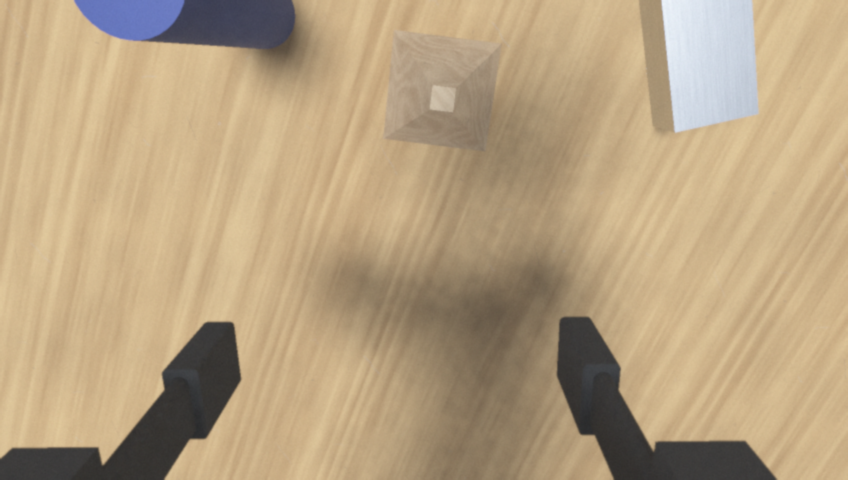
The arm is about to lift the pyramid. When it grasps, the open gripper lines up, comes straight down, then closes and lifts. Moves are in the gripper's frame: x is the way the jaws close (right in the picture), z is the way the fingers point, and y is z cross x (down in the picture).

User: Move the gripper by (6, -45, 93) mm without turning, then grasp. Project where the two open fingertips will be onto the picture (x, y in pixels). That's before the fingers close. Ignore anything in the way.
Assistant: (318, 129) and (529, 125)

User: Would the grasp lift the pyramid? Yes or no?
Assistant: Yes
